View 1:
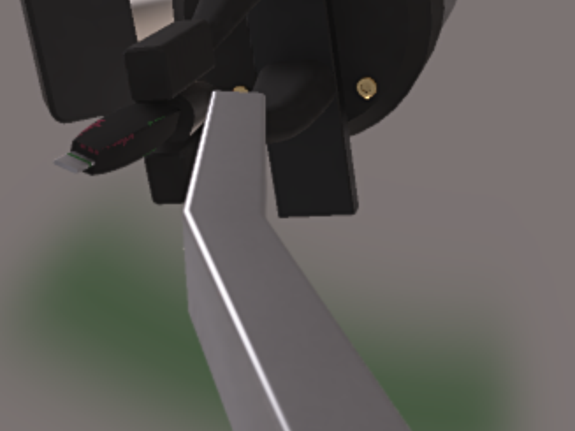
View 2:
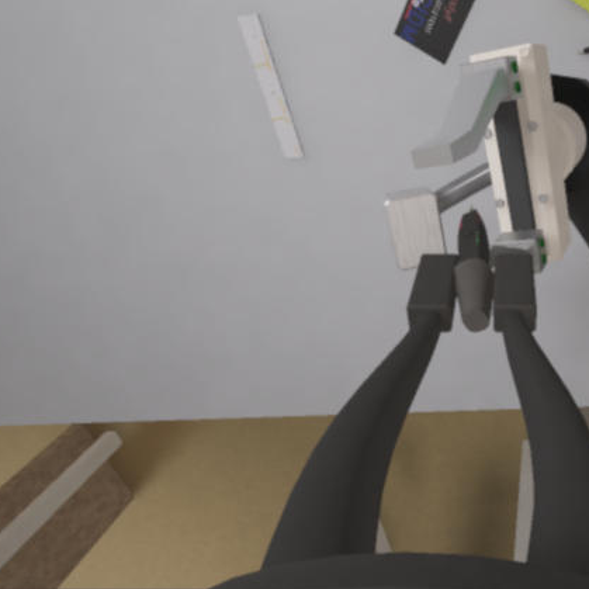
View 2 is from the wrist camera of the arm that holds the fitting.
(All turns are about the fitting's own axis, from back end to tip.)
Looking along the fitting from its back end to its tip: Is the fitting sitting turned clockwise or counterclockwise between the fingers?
Counterclockwise
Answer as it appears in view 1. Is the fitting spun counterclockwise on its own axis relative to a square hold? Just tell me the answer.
No
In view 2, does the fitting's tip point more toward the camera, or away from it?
Away
